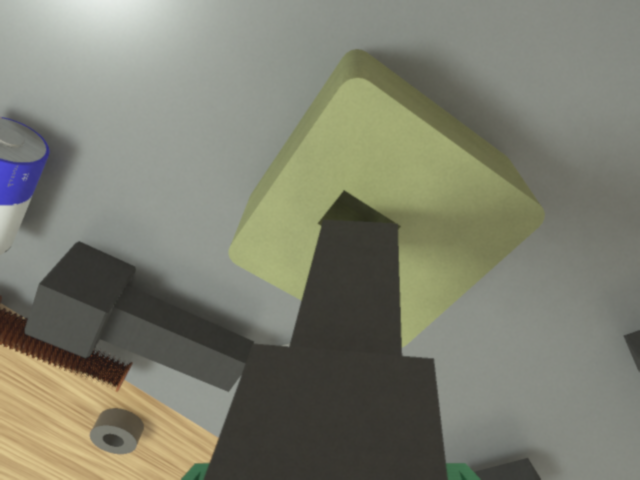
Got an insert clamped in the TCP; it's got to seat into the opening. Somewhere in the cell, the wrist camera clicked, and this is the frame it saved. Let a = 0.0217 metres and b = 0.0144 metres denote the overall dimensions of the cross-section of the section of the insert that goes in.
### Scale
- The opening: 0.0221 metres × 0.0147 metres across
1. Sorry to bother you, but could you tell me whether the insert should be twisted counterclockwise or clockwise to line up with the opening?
Clockwise
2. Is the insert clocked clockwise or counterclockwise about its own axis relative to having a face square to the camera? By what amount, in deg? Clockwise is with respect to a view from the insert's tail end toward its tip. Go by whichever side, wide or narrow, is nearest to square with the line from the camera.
Counterclockwise, 3.6°
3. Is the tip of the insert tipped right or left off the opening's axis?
Right
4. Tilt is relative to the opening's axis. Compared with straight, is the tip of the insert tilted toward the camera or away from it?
The tip is tilted 3.5° away from the camera.
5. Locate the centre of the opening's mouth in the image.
[359, 225]
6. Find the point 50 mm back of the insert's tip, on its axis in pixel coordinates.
[345, 363]
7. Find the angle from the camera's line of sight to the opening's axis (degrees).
31.1°
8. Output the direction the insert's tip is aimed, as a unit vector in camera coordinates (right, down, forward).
[0.13, -0.49, 0.86]
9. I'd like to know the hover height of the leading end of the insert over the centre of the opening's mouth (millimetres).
10.4 mm
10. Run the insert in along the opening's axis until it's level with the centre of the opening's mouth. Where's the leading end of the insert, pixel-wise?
[359, 225]
